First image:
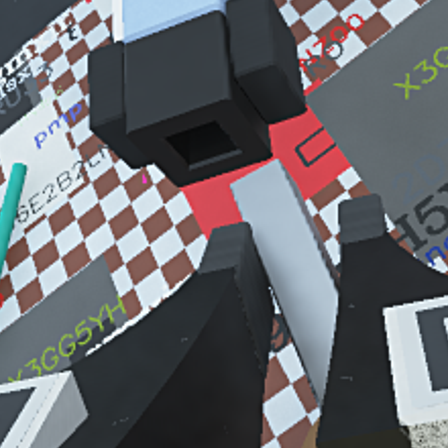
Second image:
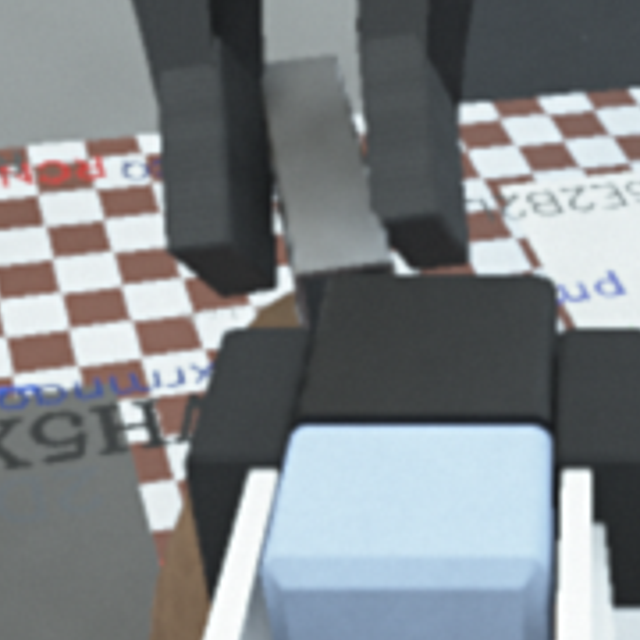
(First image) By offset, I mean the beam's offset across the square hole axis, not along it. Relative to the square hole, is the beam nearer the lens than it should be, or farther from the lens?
Nearer

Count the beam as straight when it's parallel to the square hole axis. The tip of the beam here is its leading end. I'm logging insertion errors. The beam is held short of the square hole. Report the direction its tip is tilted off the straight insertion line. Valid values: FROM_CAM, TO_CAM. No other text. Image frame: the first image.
FROM_CAM

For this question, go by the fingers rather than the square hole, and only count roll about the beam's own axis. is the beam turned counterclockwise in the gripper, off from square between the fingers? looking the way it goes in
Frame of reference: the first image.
yes

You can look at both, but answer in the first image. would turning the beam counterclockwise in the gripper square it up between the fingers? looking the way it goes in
no

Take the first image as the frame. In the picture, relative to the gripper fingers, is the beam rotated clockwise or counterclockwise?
It's rotated counterclockwise.

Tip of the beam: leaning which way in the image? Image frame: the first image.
Left

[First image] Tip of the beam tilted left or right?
Left

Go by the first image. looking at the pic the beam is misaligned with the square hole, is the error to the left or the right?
to the right

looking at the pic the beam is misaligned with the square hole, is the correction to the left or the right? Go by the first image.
to the left
